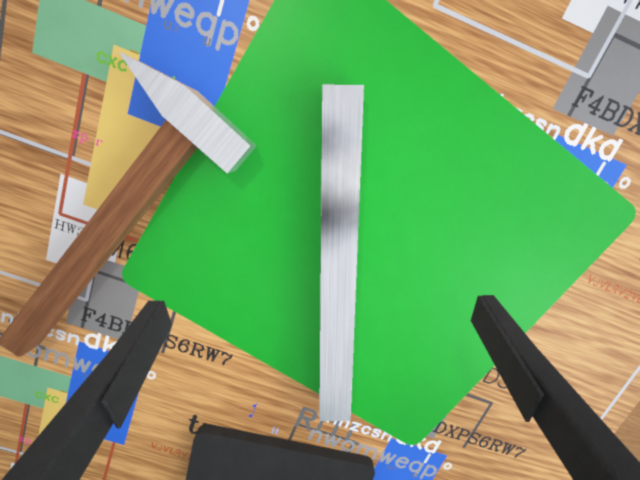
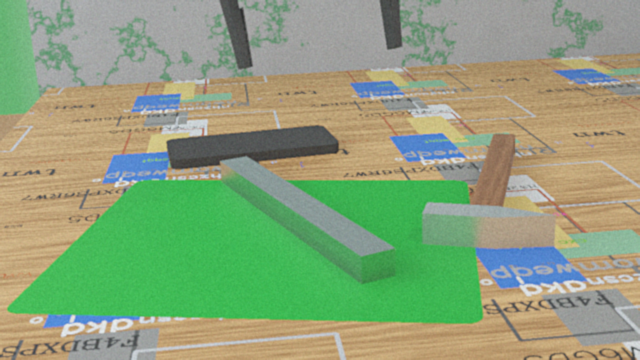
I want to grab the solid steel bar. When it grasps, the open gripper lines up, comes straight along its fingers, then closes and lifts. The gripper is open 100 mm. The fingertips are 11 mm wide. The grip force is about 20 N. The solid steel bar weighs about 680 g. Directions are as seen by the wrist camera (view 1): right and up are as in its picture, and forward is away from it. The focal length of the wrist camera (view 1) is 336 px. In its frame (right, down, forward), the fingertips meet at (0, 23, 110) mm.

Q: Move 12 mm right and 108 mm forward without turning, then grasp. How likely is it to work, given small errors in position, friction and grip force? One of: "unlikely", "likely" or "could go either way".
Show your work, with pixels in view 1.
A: Open fingertips: (261, 276) and (415, 273)
Their height above the table: 12 mm
Way in: clear.
The fingers overlap it by 7 mm from their tips.
Width at the pads: 22 mm
Once gripped, the pads press on it head-on.
Weight: about 680 g
Center of mass: (337, 272)
The pads can hold that.
Answer: likely

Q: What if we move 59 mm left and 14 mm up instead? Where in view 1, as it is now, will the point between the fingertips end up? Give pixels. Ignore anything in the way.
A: (141, 268)

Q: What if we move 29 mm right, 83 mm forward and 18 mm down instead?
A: (370, 312)

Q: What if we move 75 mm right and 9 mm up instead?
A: (549, 284)

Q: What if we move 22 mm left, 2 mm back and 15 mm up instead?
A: (251, 265)
